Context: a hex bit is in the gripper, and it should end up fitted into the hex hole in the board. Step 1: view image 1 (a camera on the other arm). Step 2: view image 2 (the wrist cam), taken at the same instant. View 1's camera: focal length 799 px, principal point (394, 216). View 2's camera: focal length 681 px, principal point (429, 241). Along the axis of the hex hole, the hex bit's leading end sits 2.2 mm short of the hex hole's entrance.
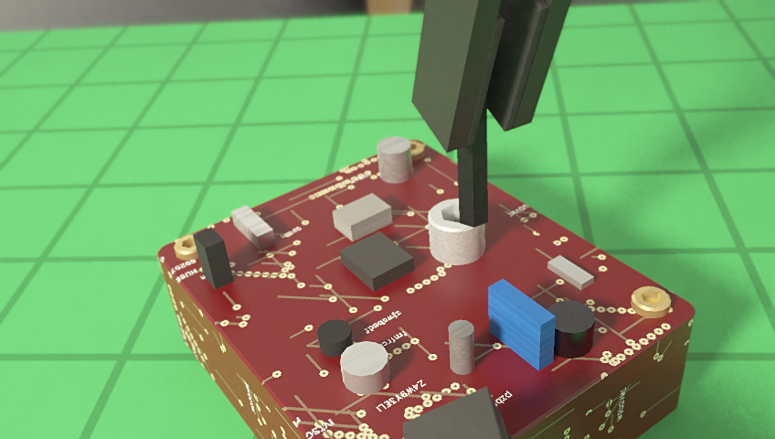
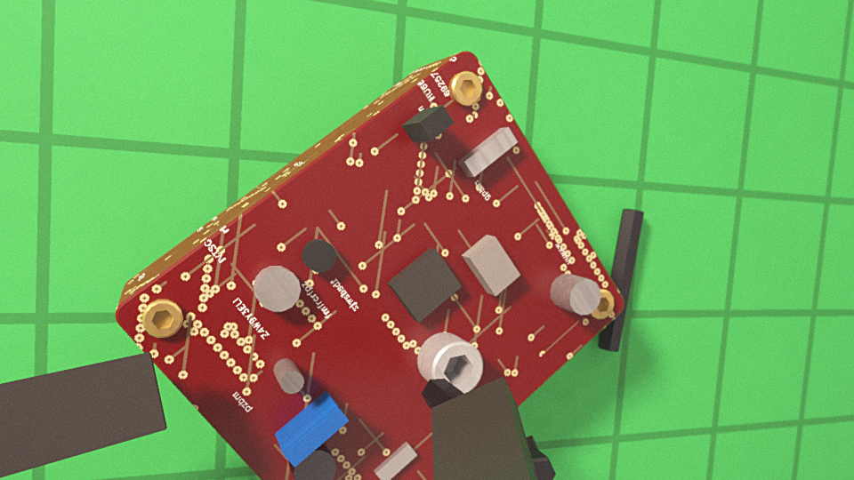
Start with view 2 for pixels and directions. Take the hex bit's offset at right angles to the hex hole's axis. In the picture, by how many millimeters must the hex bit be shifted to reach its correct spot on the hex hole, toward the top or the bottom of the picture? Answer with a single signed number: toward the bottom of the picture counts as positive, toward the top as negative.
-3 mm

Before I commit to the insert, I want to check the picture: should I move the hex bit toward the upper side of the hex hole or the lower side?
Move it toward the upper side in the picture.

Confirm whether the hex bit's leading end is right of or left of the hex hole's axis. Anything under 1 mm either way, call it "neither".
left

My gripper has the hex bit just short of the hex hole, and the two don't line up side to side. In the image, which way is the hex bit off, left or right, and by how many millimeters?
Left, 5 mm

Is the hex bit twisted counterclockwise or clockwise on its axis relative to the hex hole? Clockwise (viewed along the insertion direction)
clockwise

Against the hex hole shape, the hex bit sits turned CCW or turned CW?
CW

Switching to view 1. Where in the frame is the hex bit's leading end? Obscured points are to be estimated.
(473, 219)

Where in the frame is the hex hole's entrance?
(456, 213)

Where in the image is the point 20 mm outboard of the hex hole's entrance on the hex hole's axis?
(452, 107)

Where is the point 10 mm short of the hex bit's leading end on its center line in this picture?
(472, 167)

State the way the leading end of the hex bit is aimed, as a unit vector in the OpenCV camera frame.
[0.07, 0.82, 0.57]

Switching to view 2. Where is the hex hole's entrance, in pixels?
(458, 369)

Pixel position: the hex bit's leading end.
(435, 391)

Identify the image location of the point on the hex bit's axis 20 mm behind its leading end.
(489, 436)

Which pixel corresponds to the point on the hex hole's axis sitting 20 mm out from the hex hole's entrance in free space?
(514, 408)

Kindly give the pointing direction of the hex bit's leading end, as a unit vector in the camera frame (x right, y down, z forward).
[-0.36, -0.10, 0.93]

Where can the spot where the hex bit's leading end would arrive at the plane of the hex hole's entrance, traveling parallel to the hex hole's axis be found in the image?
(430, 387)

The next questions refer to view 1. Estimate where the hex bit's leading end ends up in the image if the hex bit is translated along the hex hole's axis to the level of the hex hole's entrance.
(473, 230)

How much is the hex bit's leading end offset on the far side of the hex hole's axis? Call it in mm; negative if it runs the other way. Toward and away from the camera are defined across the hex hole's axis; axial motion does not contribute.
-5

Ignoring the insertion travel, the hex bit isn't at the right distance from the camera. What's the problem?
It's too close to the camera.
